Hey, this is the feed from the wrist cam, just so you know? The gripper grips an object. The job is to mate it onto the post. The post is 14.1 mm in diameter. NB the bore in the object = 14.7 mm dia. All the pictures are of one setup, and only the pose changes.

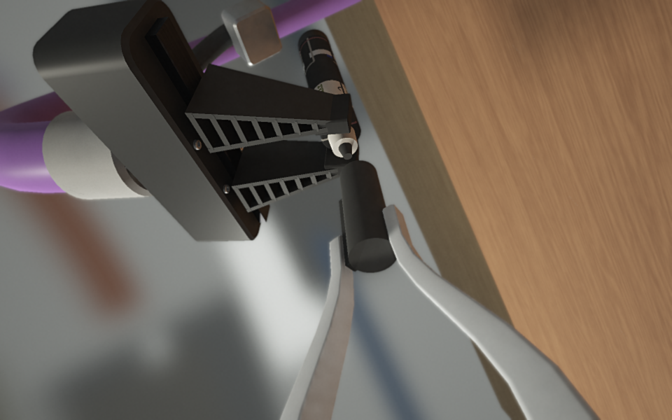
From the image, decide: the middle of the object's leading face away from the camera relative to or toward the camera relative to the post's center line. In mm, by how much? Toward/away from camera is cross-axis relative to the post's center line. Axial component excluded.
Toward, 2 mm
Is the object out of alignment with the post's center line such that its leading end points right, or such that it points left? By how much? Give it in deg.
Right, 4.2 degrees
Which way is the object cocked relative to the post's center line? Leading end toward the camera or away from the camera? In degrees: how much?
Away, 15.0 degrees
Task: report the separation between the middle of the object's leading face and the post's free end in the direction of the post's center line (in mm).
16 mm

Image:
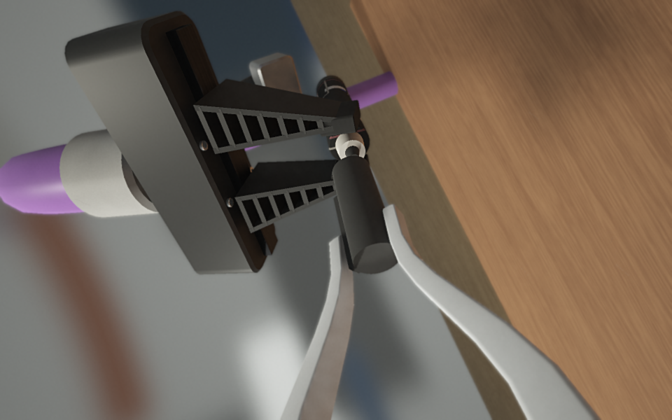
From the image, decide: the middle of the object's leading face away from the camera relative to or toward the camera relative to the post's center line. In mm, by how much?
Away, 1 mm
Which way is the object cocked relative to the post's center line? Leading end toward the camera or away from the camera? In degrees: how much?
Toward, 9.9 degrees
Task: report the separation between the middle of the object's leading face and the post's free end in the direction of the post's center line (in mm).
8 mm

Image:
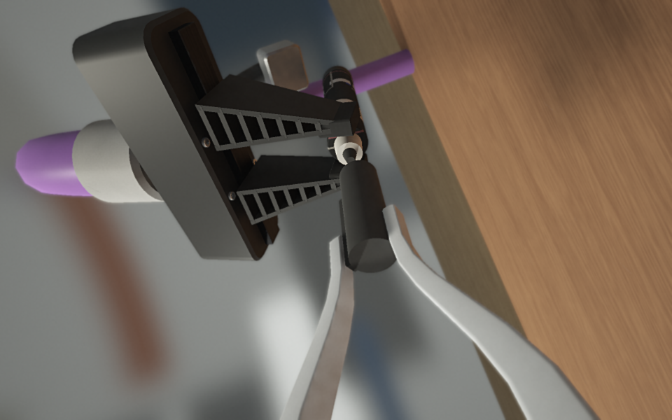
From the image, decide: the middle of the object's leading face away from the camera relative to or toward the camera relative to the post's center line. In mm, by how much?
Away, 2 mm
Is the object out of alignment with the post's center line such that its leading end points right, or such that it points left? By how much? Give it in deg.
0.0 degrees
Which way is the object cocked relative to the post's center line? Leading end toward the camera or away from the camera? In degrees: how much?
0.0 degrees
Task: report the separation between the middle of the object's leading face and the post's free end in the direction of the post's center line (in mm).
10 mm

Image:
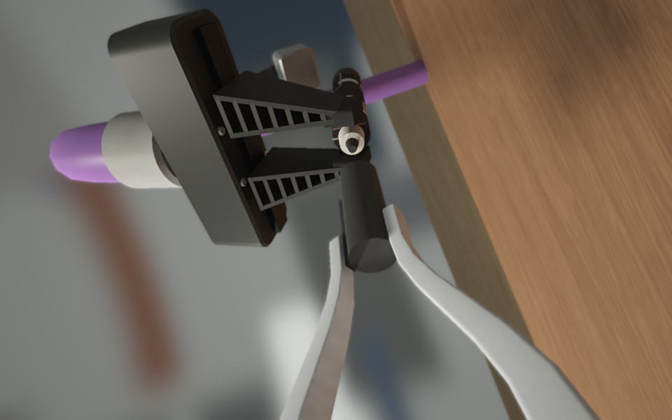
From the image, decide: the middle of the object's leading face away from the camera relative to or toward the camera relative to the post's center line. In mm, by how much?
Away, 1 mm
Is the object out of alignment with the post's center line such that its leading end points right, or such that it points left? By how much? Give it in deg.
Left, 2.7 degrees
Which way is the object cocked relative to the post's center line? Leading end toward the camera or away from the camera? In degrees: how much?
Toward, 2.1 degrees
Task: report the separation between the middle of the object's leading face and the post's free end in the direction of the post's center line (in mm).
25 mm

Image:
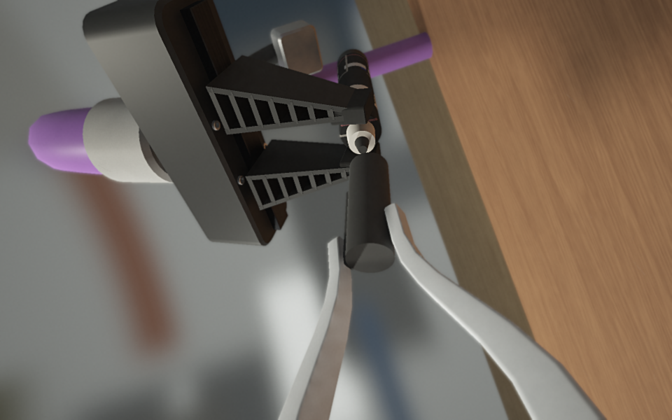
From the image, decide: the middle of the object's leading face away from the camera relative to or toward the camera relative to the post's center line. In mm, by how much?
Away, 3 mm
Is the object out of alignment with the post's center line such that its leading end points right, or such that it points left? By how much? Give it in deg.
Right, 4.4 degrees
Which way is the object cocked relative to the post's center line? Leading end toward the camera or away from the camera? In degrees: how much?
Toward, 3.6 degrees
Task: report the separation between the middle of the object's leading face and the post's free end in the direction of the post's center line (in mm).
10 mm

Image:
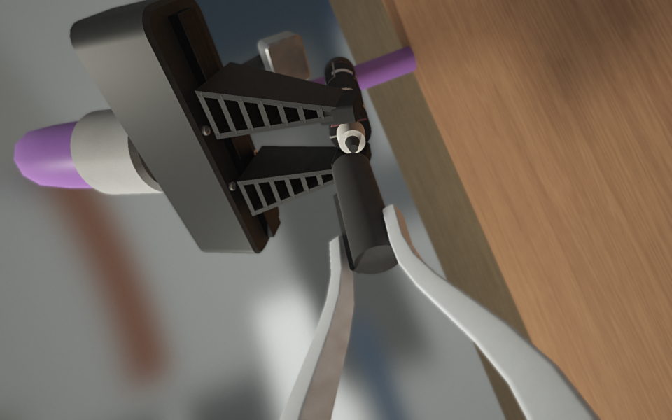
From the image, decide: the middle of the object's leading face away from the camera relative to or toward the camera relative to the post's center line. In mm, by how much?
Away, 3 mm
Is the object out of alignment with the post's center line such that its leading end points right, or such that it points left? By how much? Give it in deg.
Left, 4.7 degrees
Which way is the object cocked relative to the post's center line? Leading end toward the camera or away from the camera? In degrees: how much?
Toward, 9.7 degrees
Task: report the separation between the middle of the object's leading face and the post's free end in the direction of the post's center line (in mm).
11 mm

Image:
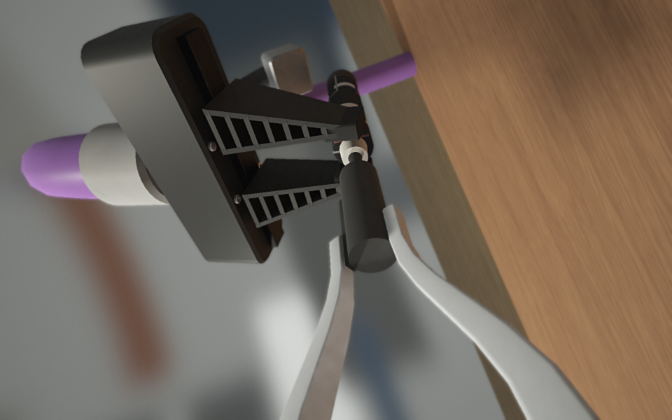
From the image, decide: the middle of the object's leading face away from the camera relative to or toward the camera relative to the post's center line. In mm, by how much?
0 mm
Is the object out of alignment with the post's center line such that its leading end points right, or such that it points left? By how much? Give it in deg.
0.0 degrees
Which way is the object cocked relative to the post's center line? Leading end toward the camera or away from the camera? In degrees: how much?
0.0 degrees
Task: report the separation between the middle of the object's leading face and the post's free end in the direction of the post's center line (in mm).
10 mm

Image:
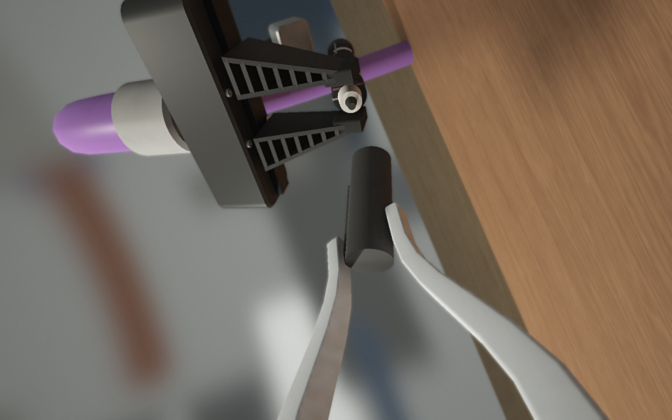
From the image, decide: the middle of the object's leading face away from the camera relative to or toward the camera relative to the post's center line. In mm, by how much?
Away, 2 mm
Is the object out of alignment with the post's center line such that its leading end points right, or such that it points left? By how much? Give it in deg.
Right, 10.2 degrees
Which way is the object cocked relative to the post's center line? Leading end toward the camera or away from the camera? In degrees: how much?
Toward, 12.4 degrees
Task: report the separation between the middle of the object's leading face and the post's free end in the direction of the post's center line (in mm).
57 mm
